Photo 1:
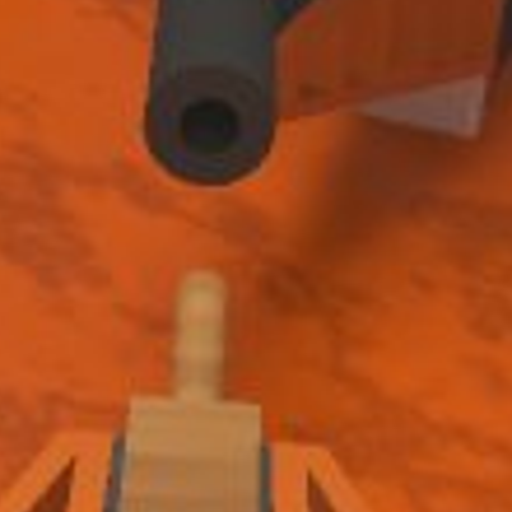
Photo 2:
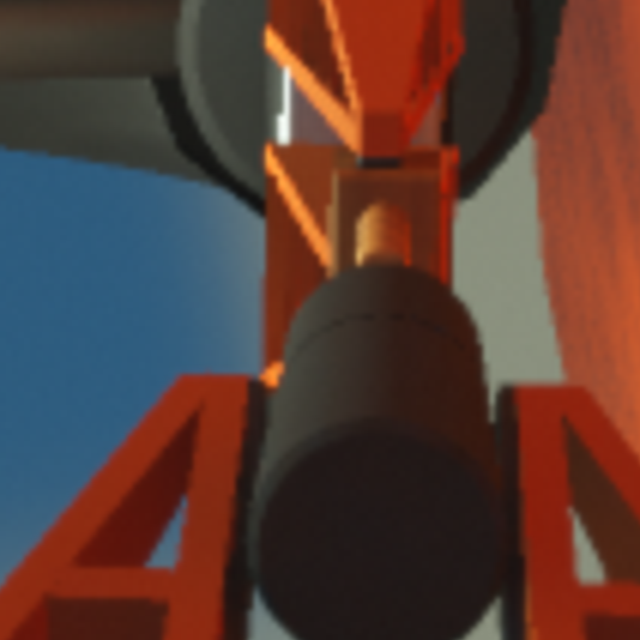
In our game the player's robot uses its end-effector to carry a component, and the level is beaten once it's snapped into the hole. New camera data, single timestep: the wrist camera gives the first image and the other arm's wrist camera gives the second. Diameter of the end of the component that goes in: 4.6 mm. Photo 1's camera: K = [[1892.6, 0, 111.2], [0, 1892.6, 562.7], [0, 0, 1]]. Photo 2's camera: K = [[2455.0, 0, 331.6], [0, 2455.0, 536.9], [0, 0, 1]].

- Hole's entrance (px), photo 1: (209, 127)
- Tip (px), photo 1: (202, 293)
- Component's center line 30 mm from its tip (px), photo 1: (189, 491)
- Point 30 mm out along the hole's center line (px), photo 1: (199, 274)
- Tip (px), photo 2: (382, 276)
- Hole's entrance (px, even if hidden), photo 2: (383, 360)
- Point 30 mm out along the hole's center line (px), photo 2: (386, 280)
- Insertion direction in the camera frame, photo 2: [-0.03, 0.29, -0.96]
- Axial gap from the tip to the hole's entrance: 34 mm
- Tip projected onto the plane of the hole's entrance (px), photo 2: (379, 365)
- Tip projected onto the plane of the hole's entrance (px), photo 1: (213, 124)

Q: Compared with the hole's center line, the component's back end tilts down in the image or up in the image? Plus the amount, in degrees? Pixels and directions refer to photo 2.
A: 0 deg
